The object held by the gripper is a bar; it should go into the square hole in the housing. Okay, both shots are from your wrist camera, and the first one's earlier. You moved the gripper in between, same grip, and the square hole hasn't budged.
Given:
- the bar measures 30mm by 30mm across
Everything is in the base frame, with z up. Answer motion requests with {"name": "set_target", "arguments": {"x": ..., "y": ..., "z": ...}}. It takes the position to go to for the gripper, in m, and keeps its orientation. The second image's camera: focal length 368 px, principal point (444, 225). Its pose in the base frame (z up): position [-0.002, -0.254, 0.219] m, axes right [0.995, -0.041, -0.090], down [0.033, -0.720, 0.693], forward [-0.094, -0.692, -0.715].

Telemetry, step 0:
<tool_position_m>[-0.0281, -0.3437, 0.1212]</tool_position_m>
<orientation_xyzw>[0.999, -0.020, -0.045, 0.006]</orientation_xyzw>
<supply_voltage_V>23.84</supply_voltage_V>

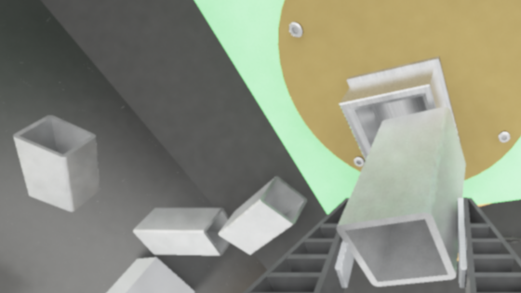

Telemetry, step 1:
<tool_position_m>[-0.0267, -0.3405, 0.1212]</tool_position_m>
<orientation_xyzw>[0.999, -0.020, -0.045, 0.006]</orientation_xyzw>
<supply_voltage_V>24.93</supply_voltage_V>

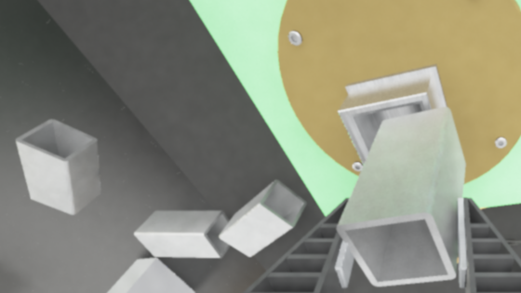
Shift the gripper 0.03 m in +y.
{"name": "set_target", "arguments": {"x": -0.0267, "y": -0.3105, "z": 0.1212}}
